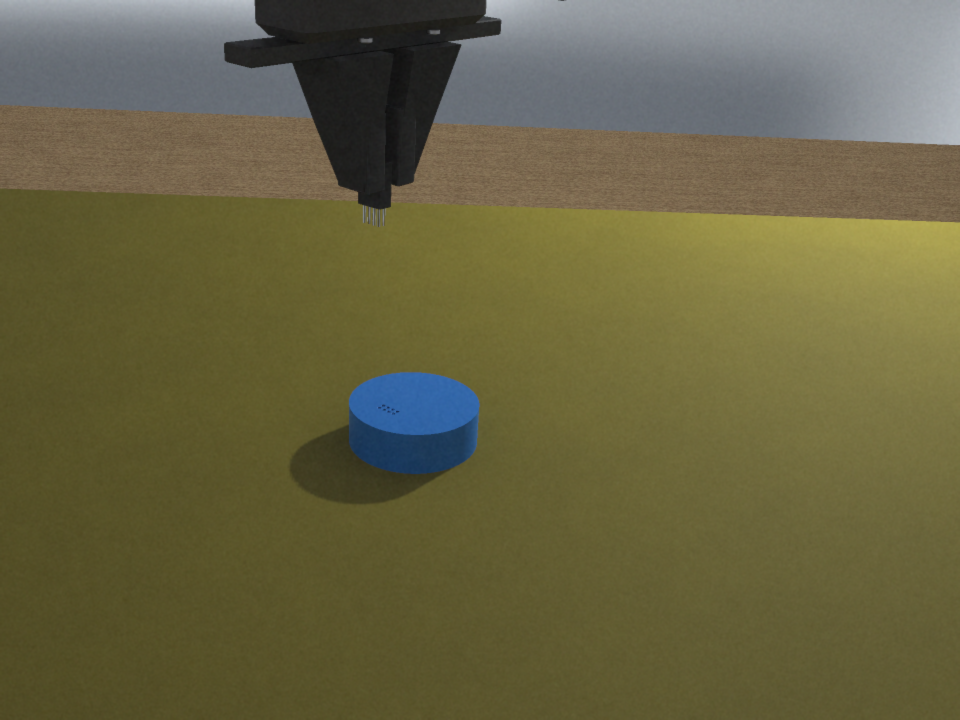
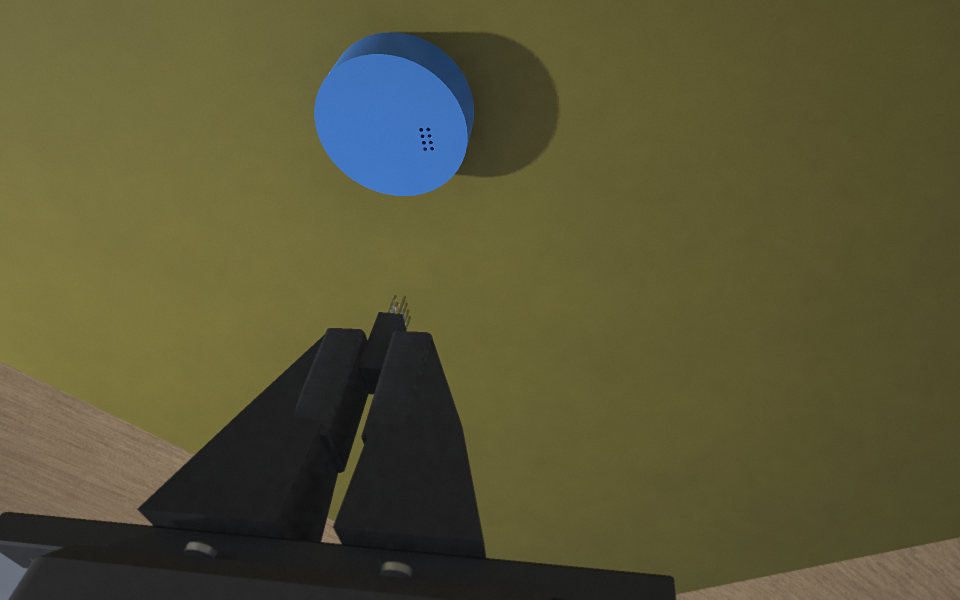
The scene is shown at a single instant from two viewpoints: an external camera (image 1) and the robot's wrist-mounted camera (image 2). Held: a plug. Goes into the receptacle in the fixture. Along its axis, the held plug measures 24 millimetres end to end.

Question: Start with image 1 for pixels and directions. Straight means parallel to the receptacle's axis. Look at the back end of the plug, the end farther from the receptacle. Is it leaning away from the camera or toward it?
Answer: Away

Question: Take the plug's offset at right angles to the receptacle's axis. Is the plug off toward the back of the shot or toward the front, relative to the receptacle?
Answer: Toward the front

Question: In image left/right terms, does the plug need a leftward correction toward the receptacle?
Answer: No

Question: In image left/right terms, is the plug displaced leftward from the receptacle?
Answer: Yes
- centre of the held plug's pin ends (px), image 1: [373, 224]
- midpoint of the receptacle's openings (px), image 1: [388, 409]
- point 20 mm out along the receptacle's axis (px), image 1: [389, 366]
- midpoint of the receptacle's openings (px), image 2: [426, 139]
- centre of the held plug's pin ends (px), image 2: [402, 306]
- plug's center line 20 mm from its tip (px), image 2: [380, 368]
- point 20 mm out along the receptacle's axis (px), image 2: [415, 170]
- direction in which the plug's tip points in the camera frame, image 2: [0.17, -0.72, 0.67]
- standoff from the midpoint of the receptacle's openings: 83 mm
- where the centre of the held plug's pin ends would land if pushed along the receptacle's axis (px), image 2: [451, 142]
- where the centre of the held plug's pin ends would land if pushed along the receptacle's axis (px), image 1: [371, 416]

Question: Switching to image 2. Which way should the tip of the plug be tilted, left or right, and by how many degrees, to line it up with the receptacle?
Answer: Left, 2 degrees

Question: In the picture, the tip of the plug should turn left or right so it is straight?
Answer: left

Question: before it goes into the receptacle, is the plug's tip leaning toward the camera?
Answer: yes

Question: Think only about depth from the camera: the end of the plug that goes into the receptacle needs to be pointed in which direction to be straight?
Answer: Away from the camera
